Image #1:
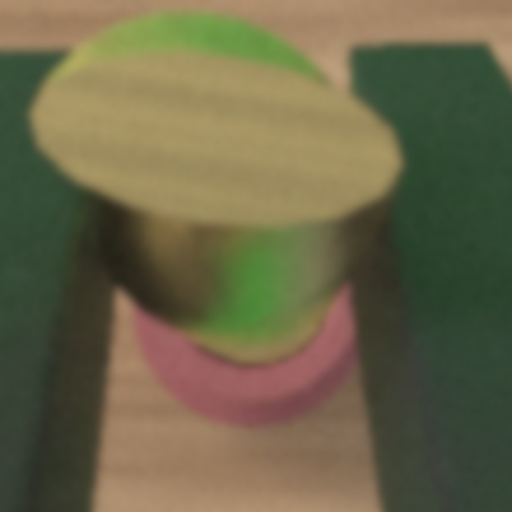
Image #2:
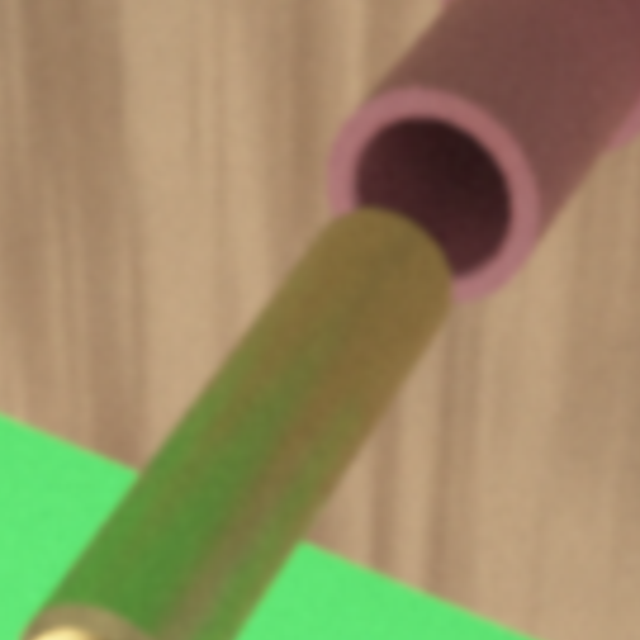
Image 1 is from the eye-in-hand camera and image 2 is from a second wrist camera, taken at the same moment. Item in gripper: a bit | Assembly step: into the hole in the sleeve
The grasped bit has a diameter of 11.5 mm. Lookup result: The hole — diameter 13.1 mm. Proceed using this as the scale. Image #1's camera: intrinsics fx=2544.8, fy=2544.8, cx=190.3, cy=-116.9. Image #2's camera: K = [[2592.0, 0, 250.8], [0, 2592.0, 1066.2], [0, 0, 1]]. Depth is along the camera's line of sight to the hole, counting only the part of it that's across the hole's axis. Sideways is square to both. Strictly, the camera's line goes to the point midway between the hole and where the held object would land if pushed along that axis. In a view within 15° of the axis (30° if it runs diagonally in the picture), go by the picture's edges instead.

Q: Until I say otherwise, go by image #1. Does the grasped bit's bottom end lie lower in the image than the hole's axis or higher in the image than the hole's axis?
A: Lower
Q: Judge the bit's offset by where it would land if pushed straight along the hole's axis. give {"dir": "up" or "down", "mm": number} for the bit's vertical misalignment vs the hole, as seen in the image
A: {"dir": "down", "mm": 0.9}
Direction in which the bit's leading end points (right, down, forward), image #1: [0.04, 0.19, 0.98]
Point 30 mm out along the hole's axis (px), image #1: [256, 255]
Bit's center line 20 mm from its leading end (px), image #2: [285, 416]
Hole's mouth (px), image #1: [253, 284]
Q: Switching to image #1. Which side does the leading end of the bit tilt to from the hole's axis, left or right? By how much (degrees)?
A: 1.0 deg right
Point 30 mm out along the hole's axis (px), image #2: [276, 396]
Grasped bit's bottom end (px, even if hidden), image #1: [254, 285]
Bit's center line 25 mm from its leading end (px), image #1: [250, 271]
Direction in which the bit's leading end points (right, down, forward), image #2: [0.38, -0.69, 0.61]
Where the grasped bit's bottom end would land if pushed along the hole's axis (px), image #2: [441, 201]
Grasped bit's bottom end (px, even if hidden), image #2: [385, 273]
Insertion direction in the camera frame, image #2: [0.41, -0.67, 0.62]
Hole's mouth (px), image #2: [431, 199]
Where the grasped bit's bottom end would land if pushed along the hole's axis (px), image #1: [253, 295]
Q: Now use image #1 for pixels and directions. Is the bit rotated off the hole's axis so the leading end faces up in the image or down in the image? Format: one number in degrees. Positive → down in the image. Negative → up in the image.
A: -1.4
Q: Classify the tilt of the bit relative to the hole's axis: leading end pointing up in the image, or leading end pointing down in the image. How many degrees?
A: 1.4 deg up
